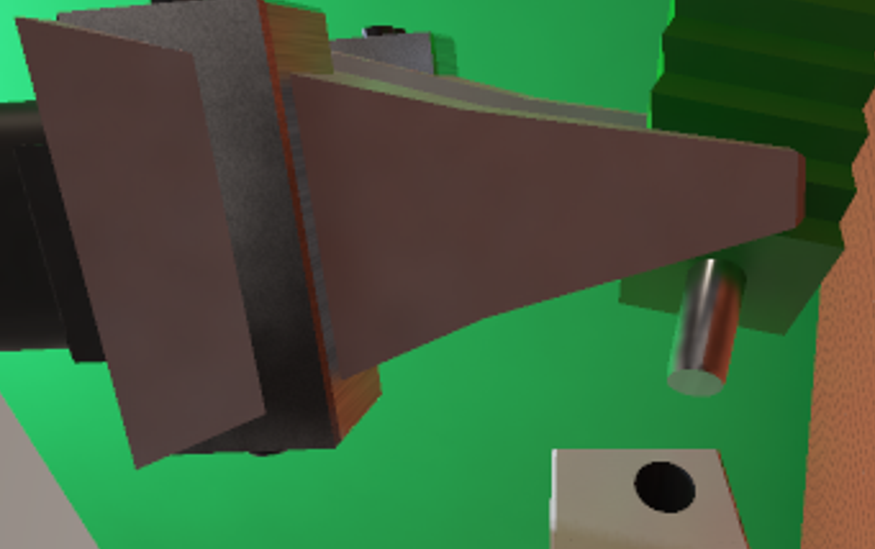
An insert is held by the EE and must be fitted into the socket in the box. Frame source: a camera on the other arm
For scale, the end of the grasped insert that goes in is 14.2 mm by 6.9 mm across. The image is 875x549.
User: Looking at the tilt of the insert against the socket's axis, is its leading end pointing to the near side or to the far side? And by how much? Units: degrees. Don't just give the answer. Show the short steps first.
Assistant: If it were straight, the insert would be seen about 70° from end-on
It's seen about 103° from end-on
Its tail end leans 103 - 70 = 33° to the far side, so its leading end points to the near side
Answer: Near side, 33°
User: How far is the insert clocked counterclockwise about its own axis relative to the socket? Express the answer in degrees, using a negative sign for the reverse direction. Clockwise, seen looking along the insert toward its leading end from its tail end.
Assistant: -5
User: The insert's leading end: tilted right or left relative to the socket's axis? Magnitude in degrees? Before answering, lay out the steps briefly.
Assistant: Leading end at (694, 383)
30 mm back along its center line: (746, 130)
If it were straight, that would be at (714, 97)
The difference has a component of 38.8 px right
At about 9.28 px/mm, that's 38.8 / 9.28 = 4.2 mm
Its tail end leans asin(4.2 / 30) = 8° that way, so its leading end points left
Answer: Left, 8°
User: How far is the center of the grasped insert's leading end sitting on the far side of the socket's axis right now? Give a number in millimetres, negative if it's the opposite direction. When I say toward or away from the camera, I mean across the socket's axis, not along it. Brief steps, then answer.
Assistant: Leading end at (694, 383), socket at (664, 485)
Gap along the axis ≈ 12.3 mm
Pushed straight in, it lands at (687, 480)
Its miss has a component of 6.9 px to the far side
Scale that way ≈ 3.47 px/mm
Offset = 6.9 / 3.47 = 2.0 mm
Answer: 2.0
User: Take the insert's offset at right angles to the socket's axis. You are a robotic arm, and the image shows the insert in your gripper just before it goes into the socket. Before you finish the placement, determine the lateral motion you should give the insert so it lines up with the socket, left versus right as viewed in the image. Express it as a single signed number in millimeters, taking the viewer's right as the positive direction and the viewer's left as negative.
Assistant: -2.8 mm
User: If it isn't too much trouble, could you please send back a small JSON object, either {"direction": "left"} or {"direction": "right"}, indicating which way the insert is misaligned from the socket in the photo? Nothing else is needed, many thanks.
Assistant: {"direction": "right"}
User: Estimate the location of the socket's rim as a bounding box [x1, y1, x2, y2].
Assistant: [634, 461, 695, 512]
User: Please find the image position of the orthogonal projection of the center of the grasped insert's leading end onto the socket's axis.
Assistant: (670, 388)
